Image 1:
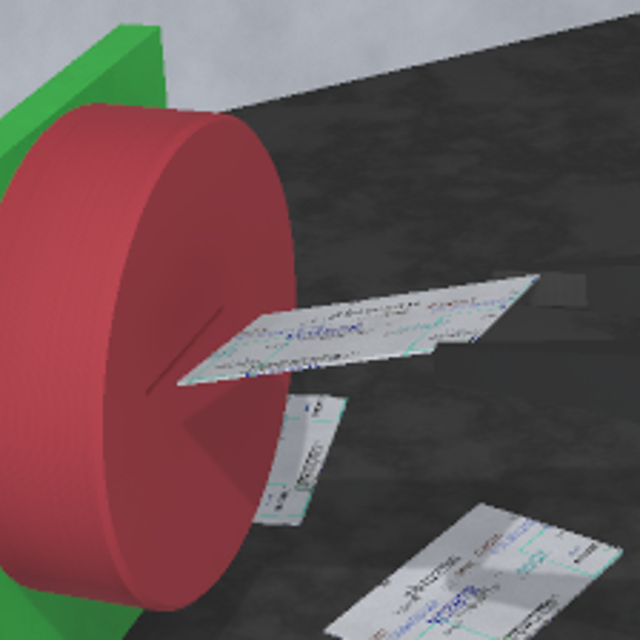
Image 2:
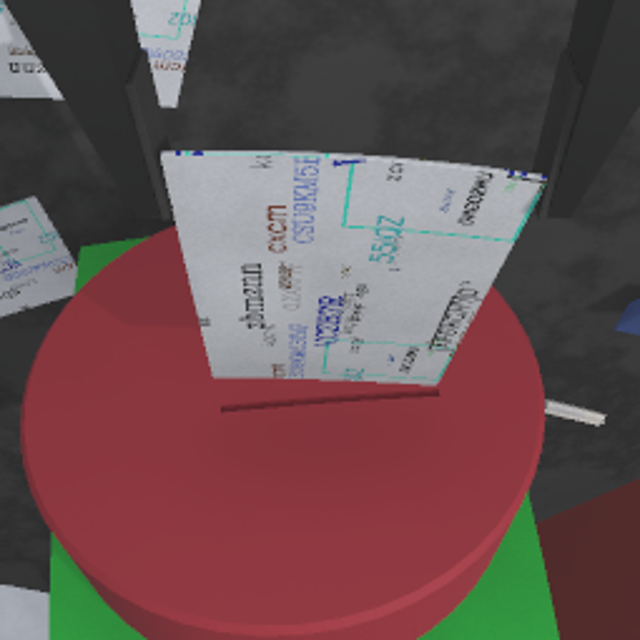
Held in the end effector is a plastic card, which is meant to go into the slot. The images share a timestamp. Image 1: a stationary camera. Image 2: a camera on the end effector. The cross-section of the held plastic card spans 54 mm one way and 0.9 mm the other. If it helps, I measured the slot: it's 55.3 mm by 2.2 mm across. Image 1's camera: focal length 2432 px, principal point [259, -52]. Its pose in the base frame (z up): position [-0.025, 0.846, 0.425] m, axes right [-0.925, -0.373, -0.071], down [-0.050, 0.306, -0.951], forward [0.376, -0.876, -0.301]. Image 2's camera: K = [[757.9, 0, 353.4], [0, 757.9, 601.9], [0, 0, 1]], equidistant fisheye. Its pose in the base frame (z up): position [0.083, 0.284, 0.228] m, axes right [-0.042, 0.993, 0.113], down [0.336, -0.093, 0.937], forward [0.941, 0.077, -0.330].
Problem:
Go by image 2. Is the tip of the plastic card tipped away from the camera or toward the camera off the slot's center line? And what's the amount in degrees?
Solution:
15° away

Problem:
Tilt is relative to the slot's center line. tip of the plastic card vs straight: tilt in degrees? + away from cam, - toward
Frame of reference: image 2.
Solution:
+15°

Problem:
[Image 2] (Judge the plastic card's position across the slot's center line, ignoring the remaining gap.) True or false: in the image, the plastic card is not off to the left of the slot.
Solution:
False

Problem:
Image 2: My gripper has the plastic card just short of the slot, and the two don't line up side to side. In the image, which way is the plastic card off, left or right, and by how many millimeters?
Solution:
Left, 1.6 mm

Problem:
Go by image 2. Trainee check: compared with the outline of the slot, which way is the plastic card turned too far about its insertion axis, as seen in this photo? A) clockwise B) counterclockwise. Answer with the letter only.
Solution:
A

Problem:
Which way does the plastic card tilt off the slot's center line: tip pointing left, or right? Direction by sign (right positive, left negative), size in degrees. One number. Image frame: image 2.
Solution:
-3
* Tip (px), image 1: [220, 349]
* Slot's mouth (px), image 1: [187, 348]
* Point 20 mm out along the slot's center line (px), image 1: [254, 356]
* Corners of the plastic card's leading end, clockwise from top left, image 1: [178, 381], [259, 316], [260, 319], [179, 384]
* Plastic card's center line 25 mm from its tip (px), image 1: [300, 338]
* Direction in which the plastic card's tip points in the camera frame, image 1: [-0.87, 0.20, 0.46]
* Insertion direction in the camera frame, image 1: [-0.93, -0.05, 0.38]
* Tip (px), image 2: [325, 378]
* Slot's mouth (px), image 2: [331, 399]
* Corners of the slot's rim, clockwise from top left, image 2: [221, 405], [438, 389], [439, 396], [221, 412]
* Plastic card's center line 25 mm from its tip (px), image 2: [331, 335]
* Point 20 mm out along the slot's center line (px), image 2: [332, 350]
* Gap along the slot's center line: 9.3 mm
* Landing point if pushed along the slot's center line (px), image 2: [325, 400]
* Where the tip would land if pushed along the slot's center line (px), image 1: [189, 345]

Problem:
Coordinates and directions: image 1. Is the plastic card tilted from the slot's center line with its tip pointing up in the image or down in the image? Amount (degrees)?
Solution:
13° down
